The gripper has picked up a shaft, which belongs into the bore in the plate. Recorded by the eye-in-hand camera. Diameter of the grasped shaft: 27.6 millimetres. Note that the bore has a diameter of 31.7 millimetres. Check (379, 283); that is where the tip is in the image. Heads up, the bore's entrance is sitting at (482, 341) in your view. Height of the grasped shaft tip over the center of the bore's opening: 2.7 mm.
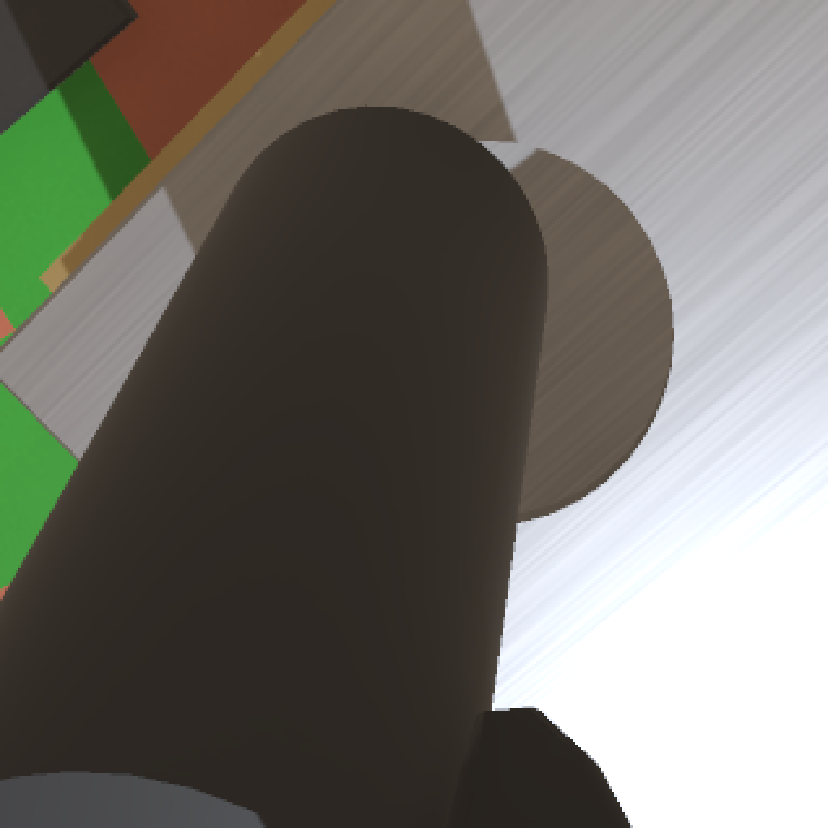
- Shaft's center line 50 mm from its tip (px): (295, 535)
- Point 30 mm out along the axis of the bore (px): (454, 443)
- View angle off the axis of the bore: 14°
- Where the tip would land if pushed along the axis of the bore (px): (383, 276)

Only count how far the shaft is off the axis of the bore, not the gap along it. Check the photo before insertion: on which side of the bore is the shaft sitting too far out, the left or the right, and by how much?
The left, 8.4 mm

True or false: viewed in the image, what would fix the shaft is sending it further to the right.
True

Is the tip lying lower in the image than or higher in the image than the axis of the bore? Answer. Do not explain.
Higher

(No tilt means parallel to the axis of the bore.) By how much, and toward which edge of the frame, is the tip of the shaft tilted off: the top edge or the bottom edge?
5° toward the top edge

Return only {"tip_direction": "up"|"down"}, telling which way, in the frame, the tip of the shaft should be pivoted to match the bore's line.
{"tip_direction": "down"}
